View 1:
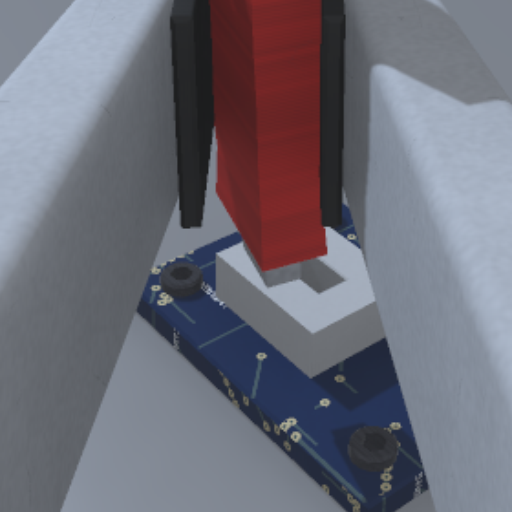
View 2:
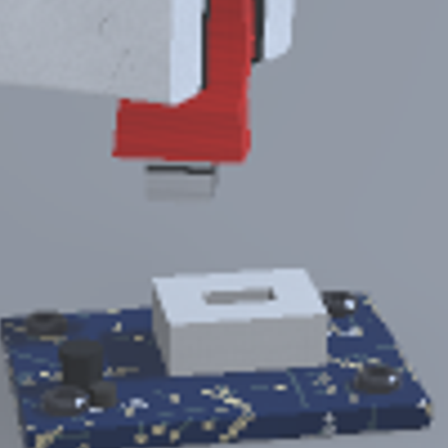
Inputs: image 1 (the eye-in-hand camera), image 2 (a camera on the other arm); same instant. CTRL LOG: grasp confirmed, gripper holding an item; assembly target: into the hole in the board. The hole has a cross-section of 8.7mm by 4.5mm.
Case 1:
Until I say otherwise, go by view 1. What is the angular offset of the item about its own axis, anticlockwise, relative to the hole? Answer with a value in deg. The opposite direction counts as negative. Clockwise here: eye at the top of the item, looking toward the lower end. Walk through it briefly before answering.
Across its lower end, its midline runs from [255, 268] to [287, 259]
Matched to the hole, that would run from [257, 270] to [284, 257]
So it's rolled about 18° clockwise
So: -18
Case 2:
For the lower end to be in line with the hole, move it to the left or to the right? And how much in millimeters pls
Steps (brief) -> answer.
Lower end at [271, 263], hole at [310, 268]
Gap along the axis ≈ 9.1 mm
Pushed straight in, it lands at [269, 325]
Its miss has a component of 39.1 px to the left
Scale that way ≈ 8.13 px/mm
Offset = 39.1 / 8.13 = 4.8 mm
So: right, 4.8 mm
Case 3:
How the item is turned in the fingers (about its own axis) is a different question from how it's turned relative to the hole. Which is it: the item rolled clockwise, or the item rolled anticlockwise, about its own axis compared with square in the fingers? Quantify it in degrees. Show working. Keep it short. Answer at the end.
Across its lower end, its midline runs from [255, 268] to [287, 259]
Square in the fingers, that would run from [254, 264] to [288, 263]
So it's rolled about 21° anticlockwise
So: anticlockwise, 21°
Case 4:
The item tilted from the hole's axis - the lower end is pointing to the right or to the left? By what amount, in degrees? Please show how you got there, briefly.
Lower end at [271, 263]
30 mm back along its center line: [262, 33]
If it were straight, that would be at [278, 32]
The difference has a component of 15.5 px to the left
At about 9.54 px/mm, that's 15.5 / 9.54 = 1.6 mm
Its top leans asin(1.6 / 30) = 3° that way, so its lower end points to the right
So: right, 3°
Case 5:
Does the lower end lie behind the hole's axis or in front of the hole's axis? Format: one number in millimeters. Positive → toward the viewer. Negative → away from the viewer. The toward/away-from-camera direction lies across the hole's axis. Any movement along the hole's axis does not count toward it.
+11.3
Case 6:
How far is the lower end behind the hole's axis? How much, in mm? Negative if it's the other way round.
-11.3
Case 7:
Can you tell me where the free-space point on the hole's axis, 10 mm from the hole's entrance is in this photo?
[313, 203]
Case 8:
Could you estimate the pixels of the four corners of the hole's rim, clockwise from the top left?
[275, 258], [303, 245], [346, 278], [319, 292]
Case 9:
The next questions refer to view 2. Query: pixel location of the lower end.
[181, 198]
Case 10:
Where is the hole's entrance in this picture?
[238, 295]
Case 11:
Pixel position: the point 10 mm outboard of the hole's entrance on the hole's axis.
[239, 218]
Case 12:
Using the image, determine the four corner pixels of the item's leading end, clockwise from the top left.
[152, 192], [214, 195], [209, 204], [147, 201]
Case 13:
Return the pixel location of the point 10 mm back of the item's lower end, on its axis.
[182, 118]
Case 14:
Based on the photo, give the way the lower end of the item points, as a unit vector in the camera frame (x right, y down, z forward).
[0.01, 0.86, 0.51]
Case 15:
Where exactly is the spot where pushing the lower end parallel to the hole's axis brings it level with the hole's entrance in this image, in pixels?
[181, 266]
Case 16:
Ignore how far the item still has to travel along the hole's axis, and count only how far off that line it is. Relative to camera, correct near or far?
Near
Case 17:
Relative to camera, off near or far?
Far
